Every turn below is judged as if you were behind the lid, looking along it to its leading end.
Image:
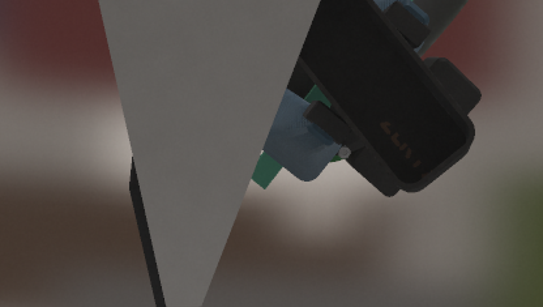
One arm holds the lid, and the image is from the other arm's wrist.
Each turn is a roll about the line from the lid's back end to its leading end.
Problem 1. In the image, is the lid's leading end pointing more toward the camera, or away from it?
toward
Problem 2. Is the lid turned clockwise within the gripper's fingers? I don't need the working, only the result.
no
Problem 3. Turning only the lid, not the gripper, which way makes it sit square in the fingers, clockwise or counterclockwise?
clockwise
